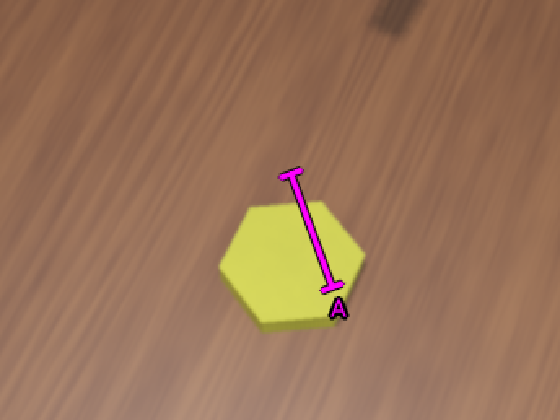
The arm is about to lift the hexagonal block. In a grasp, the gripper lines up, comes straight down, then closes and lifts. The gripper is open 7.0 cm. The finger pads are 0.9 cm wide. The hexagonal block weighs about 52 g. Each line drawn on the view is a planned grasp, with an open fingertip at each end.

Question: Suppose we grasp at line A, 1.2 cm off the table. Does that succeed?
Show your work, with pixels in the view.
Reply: Open fingertips: [290, 173] and [332, 287]
Way in: a finger hits the hexagonal block at [340, 283].
Answer: No
